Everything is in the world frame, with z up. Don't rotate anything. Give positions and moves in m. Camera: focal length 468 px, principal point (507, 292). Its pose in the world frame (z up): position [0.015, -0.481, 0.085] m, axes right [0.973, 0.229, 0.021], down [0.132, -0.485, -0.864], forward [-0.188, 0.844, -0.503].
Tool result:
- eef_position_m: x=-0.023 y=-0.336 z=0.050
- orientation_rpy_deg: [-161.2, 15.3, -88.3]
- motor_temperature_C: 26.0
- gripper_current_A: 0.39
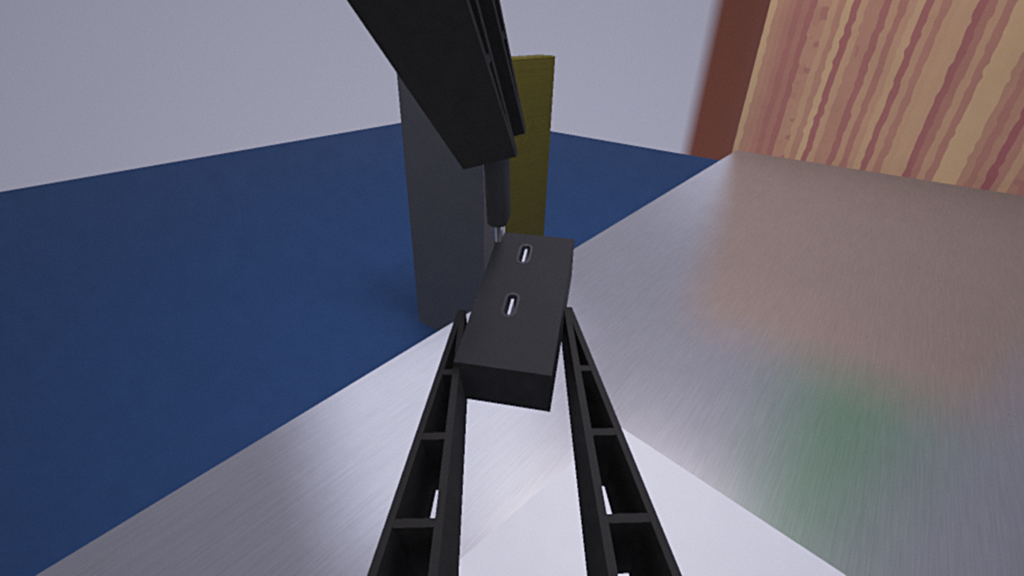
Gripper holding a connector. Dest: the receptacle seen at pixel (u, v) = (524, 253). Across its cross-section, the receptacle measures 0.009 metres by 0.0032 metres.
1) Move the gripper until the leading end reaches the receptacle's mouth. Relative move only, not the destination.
x=0.010 y=-0.003 z=-0.004
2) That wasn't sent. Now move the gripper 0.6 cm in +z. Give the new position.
x=-0.023 y=-0.336 z=0.056
